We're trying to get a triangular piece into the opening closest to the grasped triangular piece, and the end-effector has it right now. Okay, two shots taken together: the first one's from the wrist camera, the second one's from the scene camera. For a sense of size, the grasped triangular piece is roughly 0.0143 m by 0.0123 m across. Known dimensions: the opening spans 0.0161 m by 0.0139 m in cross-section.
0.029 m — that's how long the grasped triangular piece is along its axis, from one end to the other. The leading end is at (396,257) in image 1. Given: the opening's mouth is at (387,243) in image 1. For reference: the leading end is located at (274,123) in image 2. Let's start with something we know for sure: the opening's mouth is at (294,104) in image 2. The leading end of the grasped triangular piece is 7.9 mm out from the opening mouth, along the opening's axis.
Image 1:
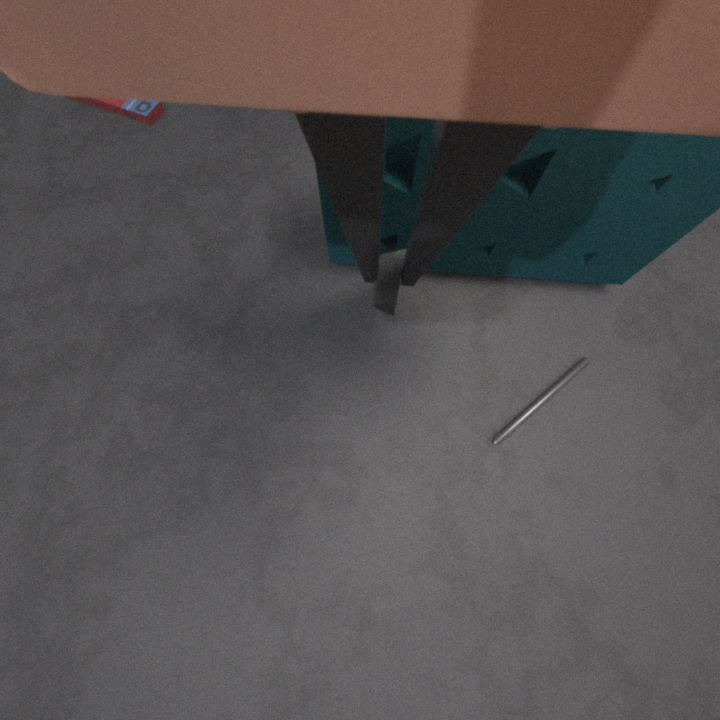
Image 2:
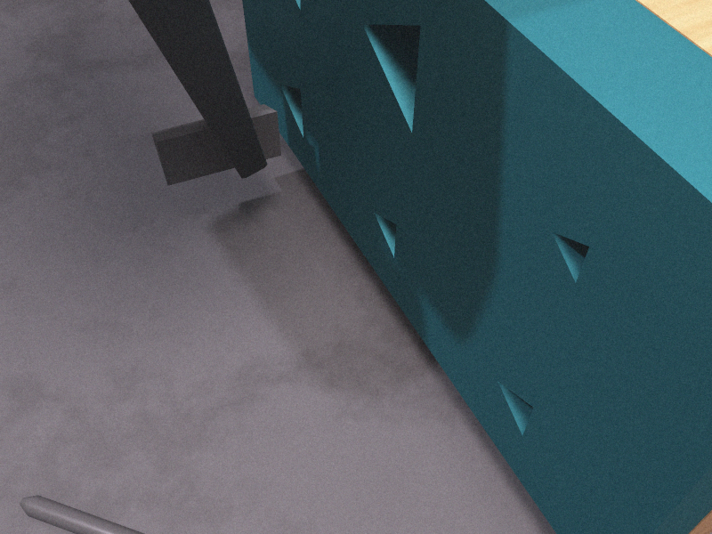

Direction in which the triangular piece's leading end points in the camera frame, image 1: [0.19, -0.92, 0.34]
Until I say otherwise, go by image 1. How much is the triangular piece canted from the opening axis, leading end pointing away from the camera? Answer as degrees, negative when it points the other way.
0
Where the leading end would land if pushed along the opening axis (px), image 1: (397,244)
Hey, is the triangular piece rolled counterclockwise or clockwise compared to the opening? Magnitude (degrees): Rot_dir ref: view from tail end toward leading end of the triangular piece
0°
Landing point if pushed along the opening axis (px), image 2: (302,114)
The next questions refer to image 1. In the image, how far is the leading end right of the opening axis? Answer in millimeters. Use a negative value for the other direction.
5.0
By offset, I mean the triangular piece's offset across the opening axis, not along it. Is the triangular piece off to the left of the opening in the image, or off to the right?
It's off to the right.
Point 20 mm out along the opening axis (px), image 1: (384,277)
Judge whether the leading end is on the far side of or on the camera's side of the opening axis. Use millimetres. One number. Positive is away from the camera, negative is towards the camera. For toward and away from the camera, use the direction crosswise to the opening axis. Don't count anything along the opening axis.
-0.2
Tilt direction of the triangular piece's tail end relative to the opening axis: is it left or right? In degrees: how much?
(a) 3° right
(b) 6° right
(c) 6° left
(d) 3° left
c
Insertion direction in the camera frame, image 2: [0.88, -0.36, 0.29]
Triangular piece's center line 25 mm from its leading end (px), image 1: (388,300)
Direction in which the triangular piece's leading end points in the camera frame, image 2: [0.93, -0.29, 0.24]
